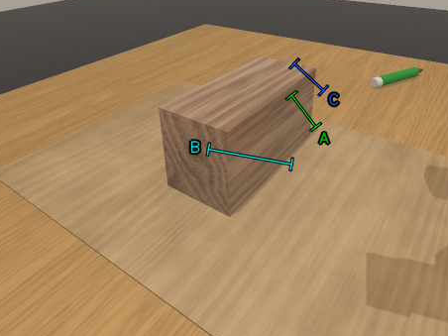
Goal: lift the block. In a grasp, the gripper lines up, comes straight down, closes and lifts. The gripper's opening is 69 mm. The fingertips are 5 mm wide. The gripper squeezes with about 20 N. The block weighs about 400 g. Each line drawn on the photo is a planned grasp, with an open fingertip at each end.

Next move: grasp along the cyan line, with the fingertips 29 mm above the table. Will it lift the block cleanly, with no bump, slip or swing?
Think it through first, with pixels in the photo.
Open fingertips: (208, 149) and (291, 164)
Way in: a finger hits the block at (206, 101).
Answer: No.
